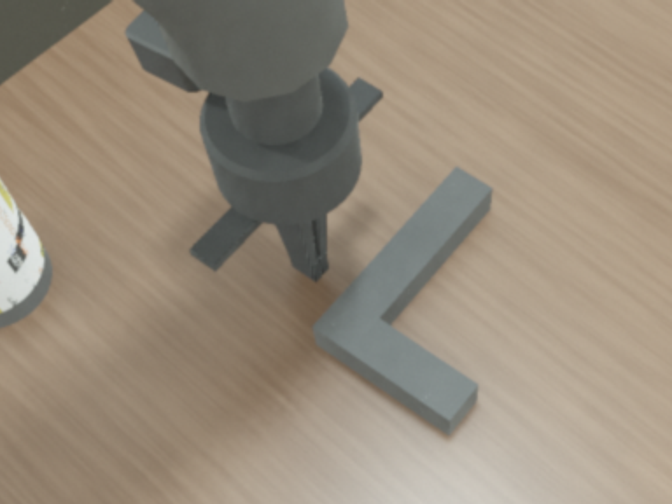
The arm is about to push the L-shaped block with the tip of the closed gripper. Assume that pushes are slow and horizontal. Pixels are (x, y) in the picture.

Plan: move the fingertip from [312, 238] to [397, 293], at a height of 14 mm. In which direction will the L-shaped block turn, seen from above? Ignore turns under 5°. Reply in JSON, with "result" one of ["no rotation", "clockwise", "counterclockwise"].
{"result": "no rotation"}
